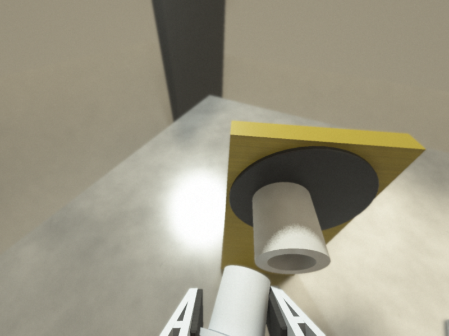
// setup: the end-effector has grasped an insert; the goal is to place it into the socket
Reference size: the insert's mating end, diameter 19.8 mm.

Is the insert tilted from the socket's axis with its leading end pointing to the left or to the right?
right
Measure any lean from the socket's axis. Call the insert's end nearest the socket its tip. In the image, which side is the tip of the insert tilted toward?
Right
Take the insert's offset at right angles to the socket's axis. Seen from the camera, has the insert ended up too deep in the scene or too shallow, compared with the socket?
Too shallow
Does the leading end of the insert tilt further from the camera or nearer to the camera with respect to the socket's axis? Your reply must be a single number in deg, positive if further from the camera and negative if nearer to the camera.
3
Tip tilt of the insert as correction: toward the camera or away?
As correction, the tip should be tilted 3° toward the camera.
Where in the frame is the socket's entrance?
[291, 262]
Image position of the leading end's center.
[246, 276]
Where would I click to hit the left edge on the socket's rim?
[267, 262]
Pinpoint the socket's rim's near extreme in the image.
[292, 253]
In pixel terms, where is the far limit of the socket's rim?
[290, 270]
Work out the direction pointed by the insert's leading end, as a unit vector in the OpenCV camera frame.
[0.28, -0.67, 0.69]
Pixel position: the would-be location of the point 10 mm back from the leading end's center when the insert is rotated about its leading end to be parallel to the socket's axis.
[246, 304]
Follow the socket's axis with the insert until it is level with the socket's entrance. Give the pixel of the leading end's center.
[246, 258]
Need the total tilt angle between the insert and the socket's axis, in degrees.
12
